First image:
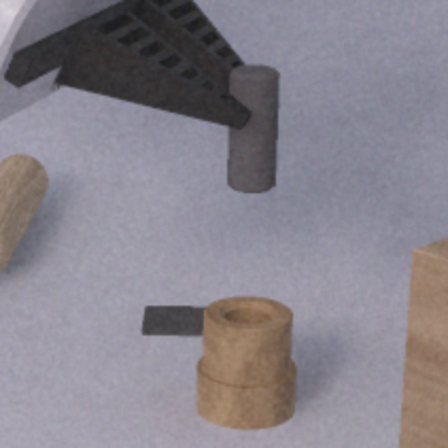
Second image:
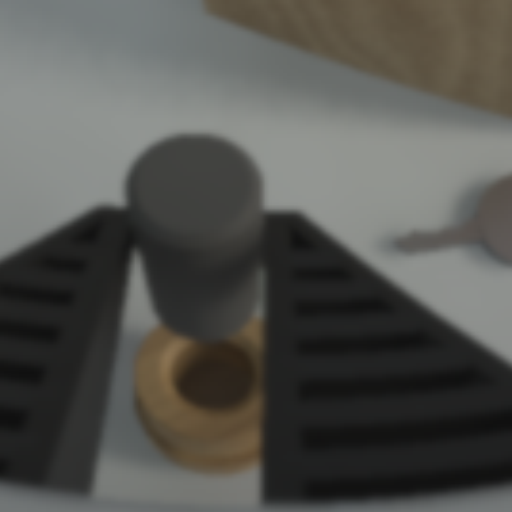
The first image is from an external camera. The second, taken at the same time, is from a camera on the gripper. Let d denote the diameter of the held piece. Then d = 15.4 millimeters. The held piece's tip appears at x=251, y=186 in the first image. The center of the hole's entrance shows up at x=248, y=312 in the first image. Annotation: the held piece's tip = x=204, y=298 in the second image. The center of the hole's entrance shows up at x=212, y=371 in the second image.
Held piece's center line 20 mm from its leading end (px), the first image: x=253, y=126
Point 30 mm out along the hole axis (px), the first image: x=250, y=226
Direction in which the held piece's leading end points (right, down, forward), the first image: [0.03, 0.92, 0.39]
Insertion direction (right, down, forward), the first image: [0.03, 0.92, 0.39]
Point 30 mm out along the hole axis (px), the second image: x=207, y=325
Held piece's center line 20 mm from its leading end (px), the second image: x=199, y=246
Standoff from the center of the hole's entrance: 43 mm
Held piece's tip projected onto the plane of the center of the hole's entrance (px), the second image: x=213, y=371
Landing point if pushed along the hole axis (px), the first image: x=248, y=312

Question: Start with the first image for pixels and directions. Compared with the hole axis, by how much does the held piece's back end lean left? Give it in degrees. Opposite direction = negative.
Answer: 0
